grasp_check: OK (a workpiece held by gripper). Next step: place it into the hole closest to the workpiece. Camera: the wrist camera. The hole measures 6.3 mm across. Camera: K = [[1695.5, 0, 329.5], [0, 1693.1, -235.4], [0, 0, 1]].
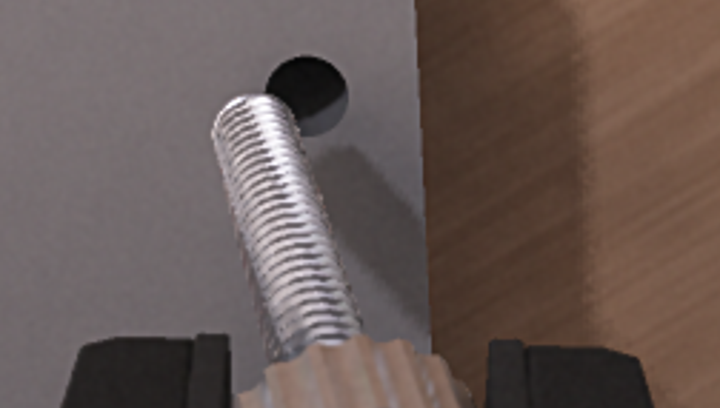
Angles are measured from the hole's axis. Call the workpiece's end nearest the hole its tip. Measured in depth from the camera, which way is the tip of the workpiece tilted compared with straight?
Toward the camera
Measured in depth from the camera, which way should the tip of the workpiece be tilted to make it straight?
Away from the camera
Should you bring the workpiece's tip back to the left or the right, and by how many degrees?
The right, 14.4°
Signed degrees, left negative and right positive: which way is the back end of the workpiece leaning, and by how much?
+14.4°
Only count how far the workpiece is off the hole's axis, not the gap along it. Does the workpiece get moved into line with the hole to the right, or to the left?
right
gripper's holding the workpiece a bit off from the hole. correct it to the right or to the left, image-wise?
to the right
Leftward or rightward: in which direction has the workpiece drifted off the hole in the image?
Leftward
